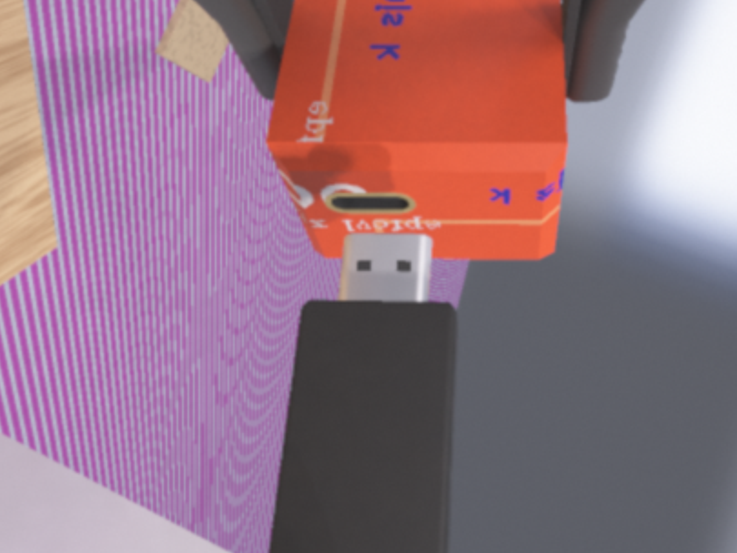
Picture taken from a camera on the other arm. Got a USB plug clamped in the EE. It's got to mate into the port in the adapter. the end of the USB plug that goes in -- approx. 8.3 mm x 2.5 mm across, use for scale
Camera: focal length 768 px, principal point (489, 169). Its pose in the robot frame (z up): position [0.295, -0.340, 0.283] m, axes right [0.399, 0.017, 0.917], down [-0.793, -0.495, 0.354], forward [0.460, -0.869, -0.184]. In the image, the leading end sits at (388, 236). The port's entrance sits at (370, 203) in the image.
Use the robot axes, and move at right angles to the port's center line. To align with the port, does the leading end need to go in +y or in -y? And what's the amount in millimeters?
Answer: 12 mm -y
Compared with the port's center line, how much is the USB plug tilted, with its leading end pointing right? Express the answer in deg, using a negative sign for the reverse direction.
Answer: -1
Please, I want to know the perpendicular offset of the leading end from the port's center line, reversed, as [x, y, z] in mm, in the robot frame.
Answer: [-2.1, -11.7, -3.5]
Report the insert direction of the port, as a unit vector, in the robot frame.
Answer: [0.92, -0.05, -0.39]
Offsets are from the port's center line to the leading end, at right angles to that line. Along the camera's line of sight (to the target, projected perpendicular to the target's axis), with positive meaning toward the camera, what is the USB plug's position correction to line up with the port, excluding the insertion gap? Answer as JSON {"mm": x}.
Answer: {"mm": -12}
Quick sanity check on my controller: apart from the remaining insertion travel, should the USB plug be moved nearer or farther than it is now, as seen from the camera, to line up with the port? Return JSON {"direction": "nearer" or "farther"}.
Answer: {"direction": "farther"}
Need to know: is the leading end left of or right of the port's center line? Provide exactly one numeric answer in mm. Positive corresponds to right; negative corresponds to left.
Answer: 2
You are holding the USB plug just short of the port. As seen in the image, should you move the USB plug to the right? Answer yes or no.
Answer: No
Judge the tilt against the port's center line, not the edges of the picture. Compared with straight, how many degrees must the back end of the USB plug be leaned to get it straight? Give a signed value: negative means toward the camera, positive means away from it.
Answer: -6°
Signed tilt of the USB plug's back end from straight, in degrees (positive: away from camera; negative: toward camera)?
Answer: +6°
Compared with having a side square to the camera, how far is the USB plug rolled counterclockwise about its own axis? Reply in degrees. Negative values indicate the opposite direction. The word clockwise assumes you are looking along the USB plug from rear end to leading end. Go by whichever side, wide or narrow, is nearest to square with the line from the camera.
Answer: 9
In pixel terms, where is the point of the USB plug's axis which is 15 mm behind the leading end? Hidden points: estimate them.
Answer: (374, 399)
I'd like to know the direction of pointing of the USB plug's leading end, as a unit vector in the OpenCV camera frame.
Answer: [0.02, -0.90, 0.45]
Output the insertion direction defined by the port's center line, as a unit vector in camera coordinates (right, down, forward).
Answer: [0.01, -0.84, 0.54]
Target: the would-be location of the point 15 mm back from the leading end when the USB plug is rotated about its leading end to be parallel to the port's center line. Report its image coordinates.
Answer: (373, 395)
